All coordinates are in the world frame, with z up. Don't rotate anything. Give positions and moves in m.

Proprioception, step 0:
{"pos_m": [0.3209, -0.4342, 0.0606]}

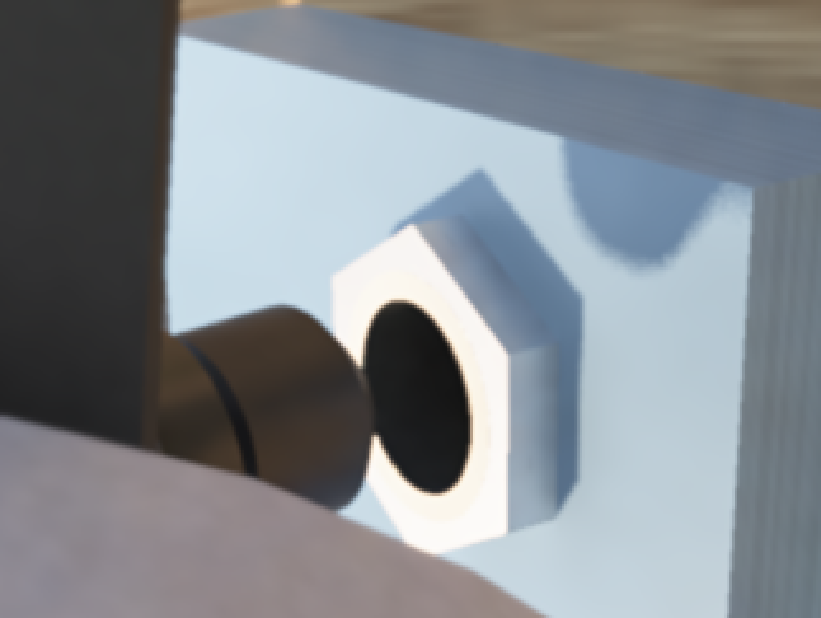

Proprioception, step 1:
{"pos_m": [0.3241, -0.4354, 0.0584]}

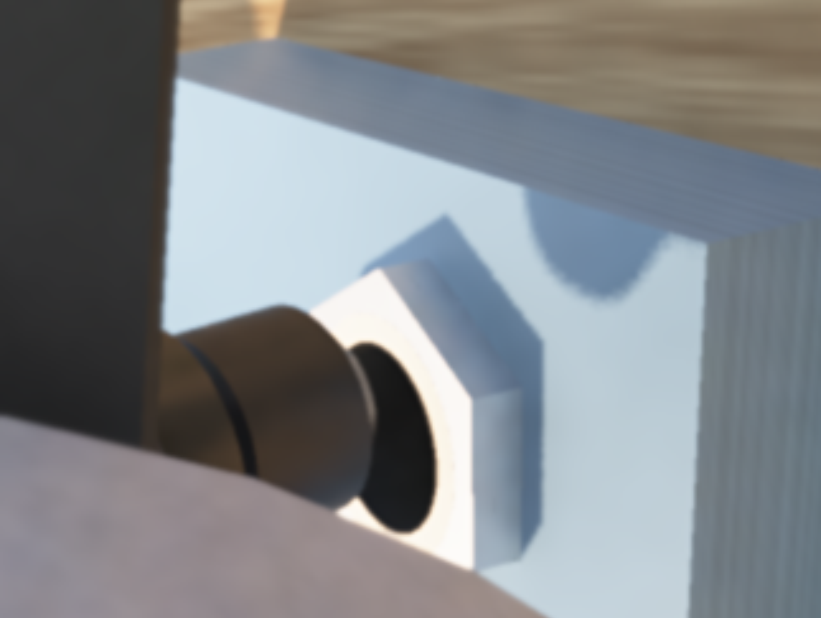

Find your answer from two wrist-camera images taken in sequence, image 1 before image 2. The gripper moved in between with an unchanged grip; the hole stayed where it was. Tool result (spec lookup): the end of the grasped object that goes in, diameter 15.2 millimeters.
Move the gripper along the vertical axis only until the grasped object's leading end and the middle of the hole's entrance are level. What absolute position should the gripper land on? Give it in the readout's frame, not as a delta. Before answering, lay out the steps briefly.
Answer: Now at [0.3241, -0.4354, 0.0584]
Move by [0.0000, 0.0000, -0.0097]
x: 0.3241 + 0.0000 = 0.3241
y: -0.4354 + 0.0000 = -0.4354
z: 0.0584 - 0.0097 = 0.0487
=> [0.3241, -0.4354, 0.0487]
